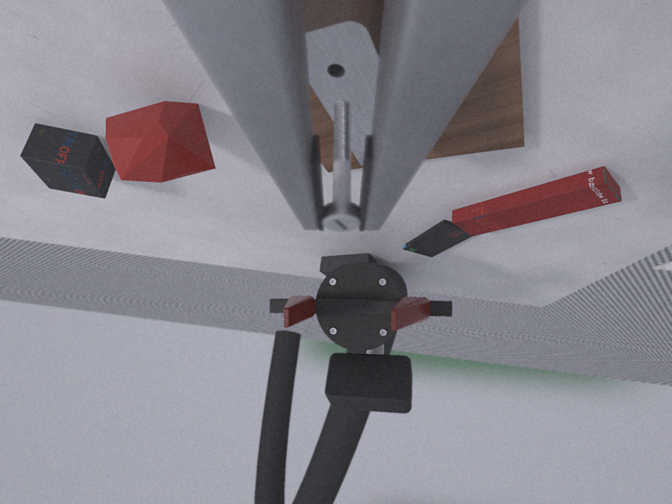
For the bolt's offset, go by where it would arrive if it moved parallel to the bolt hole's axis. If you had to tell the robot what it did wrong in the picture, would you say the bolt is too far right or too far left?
I'd say it's too far right.
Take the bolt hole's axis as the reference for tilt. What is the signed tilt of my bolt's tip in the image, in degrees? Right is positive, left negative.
-6°
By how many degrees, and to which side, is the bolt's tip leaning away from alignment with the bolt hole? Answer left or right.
6 degrees, left
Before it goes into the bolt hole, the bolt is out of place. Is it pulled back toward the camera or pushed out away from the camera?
Pulled back
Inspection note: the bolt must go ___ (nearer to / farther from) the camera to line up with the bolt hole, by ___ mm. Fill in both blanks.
Farther from, 10 mm
